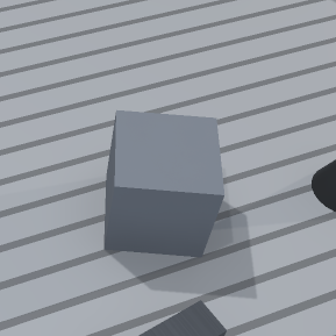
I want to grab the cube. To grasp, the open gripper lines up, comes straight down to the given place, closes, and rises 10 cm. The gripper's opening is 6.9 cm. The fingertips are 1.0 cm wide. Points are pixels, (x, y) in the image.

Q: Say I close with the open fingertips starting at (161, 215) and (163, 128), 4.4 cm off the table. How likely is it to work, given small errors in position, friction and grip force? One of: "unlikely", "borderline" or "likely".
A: likely
